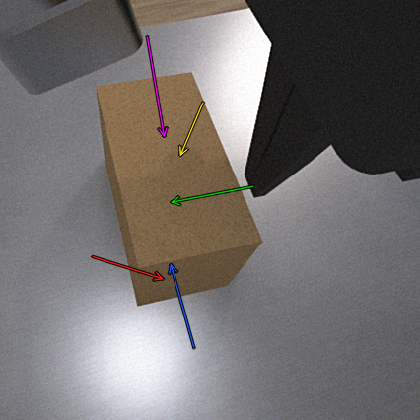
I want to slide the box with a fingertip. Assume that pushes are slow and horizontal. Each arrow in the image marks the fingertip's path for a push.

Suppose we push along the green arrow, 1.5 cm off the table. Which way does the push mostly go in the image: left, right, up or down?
left

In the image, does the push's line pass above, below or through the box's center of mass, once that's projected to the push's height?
Through it

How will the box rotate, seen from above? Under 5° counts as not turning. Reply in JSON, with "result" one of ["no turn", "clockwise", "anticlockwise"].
{"result": "no turn"}
